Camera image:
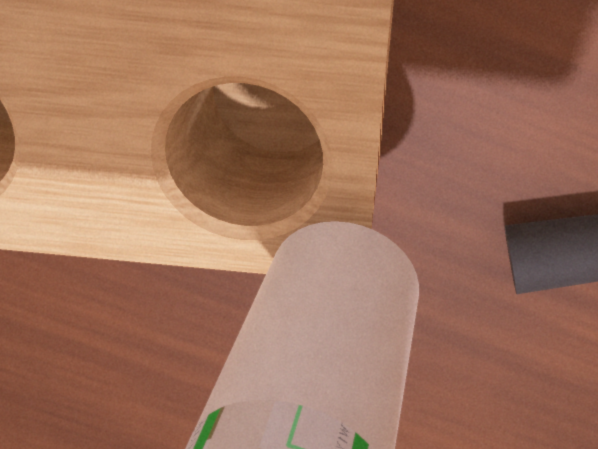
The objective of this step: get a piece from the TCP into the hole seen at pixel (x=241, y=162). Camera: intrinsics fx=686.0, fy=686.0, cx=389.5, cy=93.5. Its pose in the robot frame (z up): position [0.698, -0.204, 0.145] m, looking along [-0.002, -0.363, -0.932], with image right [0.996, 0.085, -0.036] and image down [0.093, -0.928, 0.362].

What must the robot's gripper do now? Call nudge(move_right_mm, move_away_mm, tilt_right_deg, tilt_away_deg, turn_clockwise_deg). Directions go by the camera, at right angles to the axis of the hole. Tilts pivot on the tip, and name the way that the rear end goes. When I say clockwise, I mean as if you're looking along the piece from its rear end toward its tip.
nudge(-25.2, -13.4, 5, -6, 0)
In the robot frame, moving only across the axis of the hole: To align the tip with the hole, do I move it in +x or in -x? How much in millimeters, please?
-x, 21.6 mm
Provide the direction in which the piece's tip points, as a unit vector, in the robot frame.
[0.10, 0.09, -0.99]
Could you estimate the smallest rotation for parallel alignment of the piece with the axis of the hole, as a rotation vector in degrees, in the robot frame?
[-5, 6, 0]
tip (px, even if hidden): [345, 279]
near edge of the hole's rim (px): [260, 90]
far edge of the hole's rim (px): [223, 227]
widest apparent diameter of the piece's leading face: 133 px
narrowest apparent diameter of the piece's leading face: 102 px
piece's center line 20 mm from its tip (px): [320, 362]
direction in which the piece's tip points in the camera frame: [0.15, -0.43, 0.89]
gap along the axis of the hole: 7.5 mm
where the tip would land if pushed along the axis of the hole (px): [349, 256]
